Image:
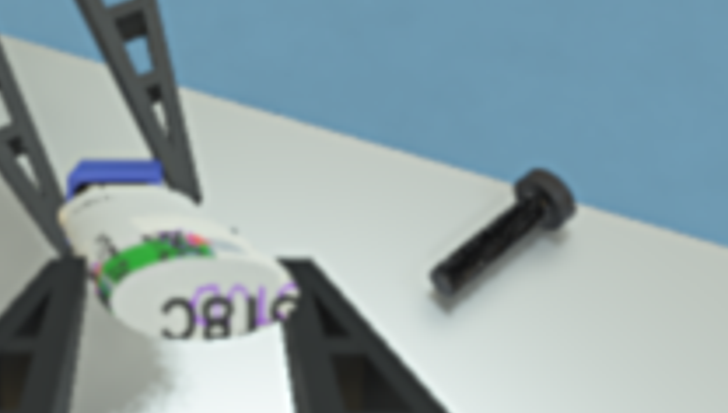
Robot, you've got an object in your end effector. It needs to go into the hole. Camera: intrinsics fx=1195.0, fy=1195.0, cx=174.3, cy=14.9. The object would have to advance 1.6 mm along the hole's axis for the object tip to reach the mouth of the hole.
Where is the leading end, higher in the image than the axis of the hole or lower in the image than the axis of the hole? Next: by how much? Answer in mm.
0.0 mm
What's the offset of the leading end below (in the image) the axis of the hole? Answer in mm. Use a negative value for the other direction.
0.0
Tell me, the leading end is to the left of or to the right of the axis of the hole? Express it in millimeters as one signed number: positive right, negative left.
1.8
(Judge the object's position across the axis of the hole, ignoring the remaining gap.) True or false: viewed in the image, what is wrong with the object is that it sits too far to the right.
True
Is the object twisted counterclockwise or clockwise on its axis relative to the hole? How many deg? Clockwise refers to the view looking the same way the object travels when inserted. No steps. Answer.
clockwise, 1 degree
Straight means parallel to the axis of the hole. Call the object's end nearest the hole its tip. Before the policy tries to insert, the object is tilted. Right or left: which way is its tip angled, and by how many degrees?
Left, 10 degrees
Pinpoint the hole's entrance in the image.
[113, 209]
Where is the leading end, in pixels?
[124, 210]
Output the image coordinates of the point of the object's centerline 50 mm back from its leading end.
[180, 271]
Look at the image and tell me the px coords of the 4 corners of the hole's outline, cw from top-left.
[73, 181], [152, 181], [152, 236], [73, 236]
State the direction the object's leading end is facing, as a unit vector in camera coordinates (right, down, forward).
[-0.17, 0.02, 0.99]
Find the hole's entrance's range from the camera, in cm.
19.1 cm
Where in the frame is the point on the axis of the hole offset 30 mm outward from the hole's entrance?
[100, 241]
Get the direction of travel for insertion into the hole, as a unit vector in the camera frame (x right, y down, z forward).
[0.01, 0.02, 1.00]
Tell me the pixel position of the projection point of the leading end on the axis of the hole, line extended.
[112, 210]
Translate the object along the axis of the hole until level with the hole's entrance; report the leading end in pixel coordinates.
[124, 208]
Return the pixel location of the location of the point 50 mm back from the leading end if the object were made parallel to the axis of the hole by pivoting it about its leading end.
[103, 273]
